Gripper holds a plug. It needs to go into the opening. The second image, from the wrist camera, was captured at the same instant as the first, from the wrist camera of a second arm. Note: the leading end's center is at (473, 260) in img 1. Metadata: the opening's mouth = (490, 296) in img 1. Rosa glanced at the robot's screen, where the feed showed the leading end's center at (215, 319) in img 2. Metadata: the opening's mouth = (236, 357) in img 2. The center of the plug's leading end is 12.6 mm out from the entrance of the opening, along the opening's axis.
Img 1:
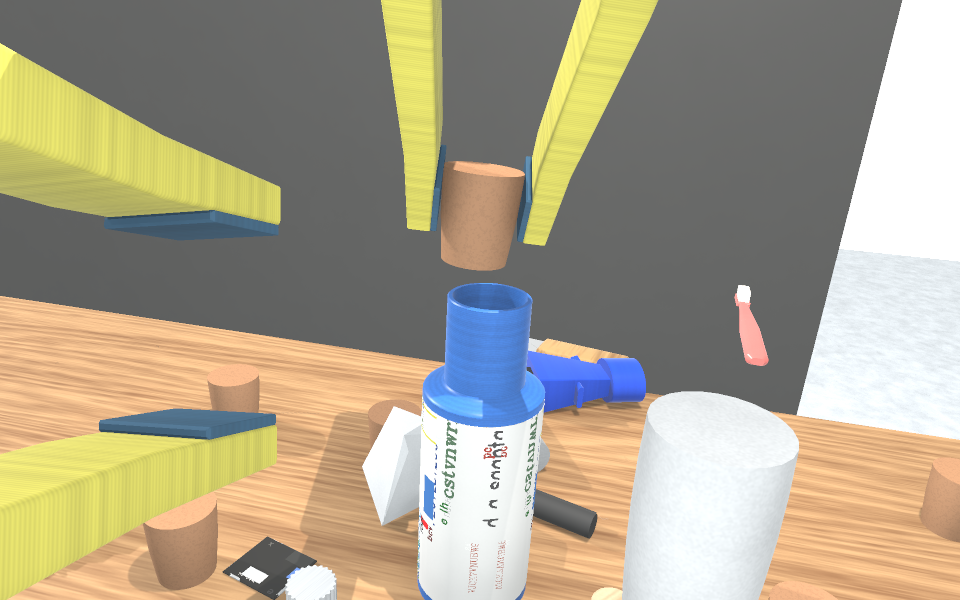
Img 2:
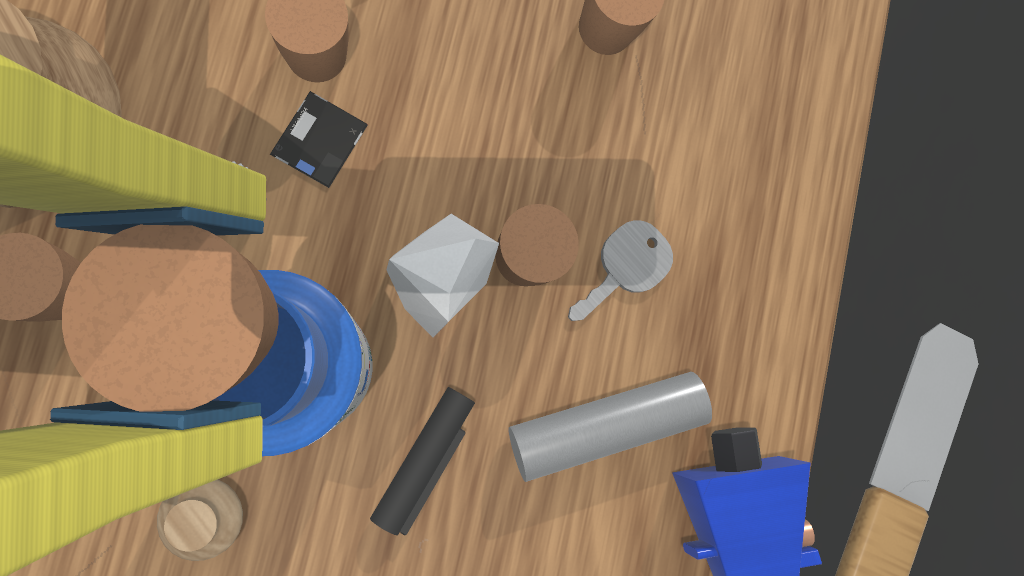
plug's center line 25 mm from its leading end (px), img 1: (482, 183)
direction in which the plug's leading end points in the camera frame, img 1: [-0.12, 0.93, 0.34]
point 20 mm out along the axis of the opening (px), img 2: (211, 354)
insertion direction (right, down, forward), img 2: [-0.15, 0.12, 0.98]
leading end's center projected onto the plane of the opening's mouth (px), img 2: (230, 324)
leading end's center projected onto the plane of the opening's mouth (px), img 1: (471, 296)
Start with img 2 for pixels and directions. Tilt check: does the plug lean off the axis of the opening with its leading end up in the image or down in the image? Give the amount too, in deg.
up, 3.5°
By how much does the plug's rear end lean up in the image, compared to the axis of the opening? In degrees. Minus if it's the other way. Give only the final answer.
-3.5
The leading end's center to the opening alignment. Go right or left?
right
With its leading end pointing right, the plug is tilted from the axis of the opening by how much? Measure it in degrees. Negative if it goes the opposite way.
-0.2
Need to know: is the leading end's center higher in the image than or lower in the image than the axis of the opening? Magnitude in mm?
higher, 6.2 mm
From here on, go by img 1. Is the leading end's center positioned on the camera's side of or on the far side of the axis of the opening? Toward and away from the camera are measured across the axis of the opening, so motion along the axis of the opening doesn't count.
camera's side
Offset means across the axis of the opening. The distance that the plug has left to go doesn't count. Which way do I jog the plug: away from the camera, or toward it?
away
